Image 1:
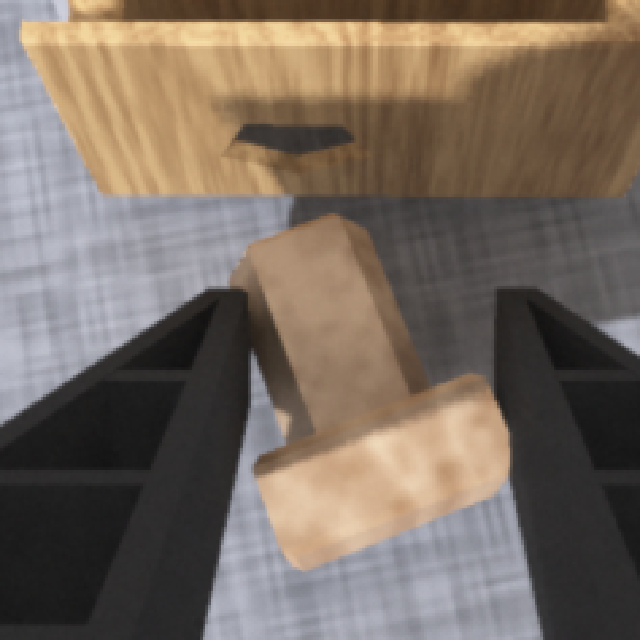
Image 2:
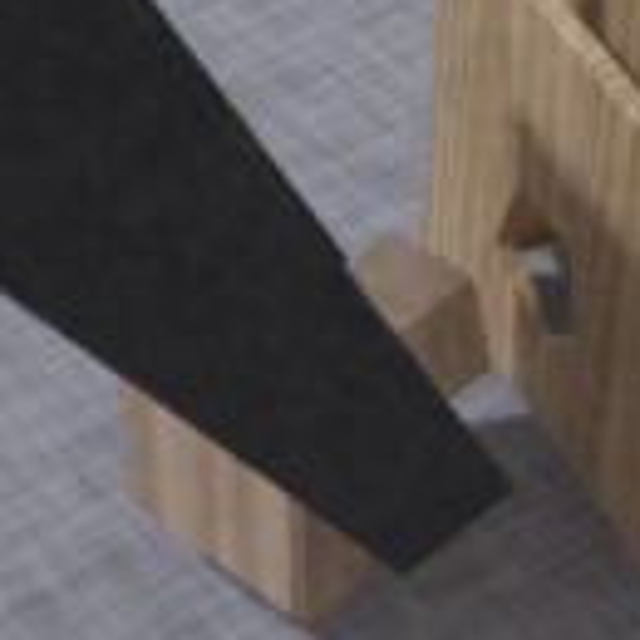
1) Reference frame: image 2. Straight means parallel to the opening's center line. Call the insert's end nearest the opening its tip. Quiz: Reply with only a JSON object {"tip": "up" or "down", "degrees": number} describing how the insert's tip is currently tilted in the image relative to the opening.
{"tip": "up", "degrees": 16}
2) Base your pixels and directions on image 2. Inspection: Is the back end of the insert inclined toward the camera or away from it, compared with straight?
The back end is inclined 15° toward the camera.
